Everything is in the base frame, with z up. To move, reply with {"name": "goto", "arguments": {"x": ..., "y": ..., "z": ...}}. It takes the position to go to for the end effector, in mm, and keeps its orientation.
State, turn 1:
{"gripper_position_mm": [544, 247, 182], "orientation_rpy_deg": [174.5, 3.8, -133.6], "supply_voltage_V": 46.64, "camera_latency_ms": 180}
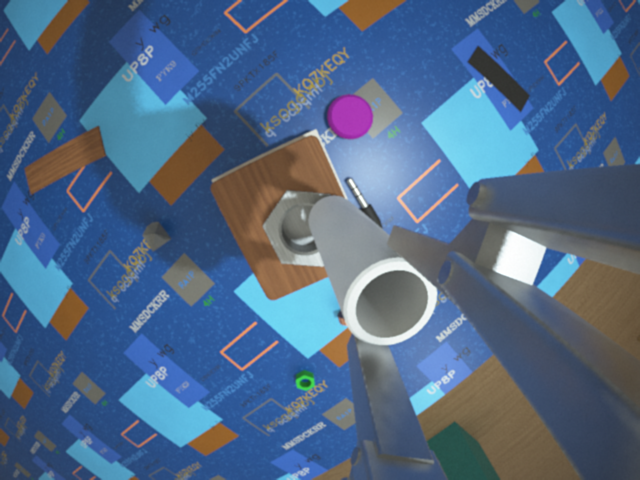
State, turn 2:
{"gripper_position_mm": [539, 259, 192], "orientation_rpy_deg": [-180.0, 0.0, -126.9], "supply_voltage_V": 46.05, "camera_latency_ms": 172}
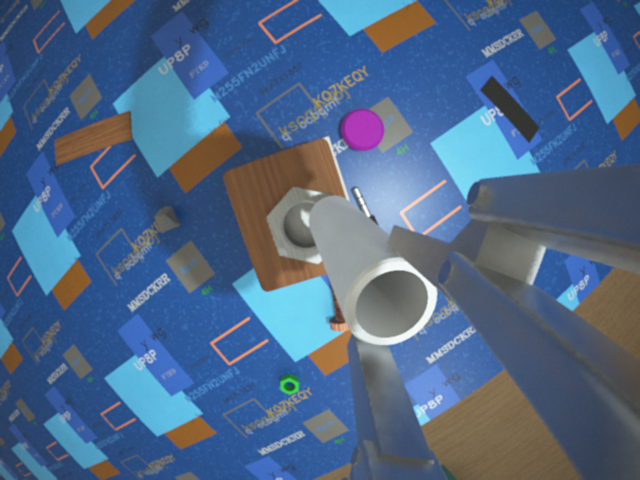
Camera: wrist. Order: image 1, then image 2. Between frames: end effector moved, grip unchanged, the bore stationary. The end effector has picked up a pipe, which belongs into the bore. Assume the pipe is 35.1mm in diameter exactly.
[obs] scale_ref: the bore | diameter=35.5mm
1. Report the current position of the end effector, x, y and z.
[539, 259, 192]
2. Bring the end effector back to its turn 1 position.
{"name": "goto", "arguments": {"x": 544, "y": 247, "z": 182}}
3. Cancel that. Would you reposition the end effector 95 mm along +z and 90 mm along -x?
{"name": "goto", "arguments": {"x": 449, "y": 259, "z": 287}}
